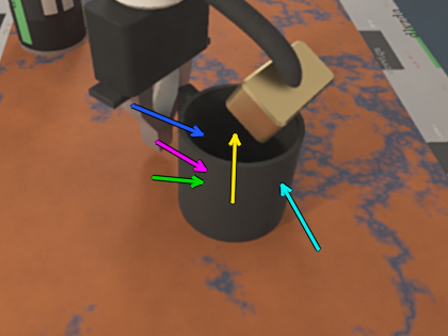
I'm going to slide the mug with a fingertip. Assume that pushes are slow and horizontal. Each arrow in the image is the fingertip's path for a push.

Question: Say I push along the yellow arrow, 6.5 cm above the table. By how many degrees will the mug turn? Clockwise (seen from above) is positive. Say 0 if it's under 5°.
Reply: 0
